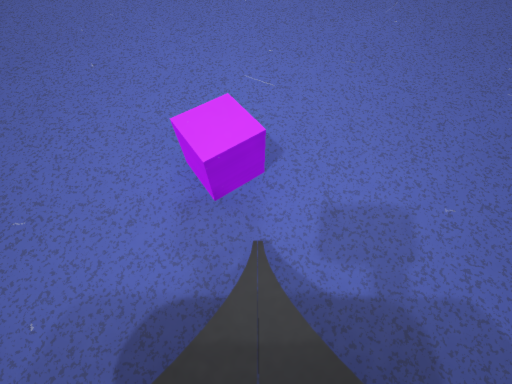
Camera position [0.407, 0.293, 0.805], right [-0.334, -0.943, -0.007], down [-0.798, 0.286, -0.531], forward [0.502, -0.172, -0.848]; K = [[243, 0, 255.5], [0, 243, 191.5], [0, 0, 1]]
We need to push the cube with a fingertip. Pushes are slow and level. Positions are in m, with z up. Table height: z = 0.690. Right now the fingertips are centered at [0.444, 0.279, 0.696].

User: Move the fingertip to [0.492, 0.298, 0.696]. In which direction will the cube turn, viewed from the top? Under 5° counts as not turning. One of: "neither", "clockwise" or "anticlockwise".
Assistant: clockwise

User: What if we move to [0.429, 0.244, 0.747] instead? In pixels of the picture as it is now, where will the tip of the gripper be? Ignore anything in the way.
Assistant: [393, 187]

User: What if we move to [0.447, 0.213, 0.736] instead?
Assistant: [420, 142]
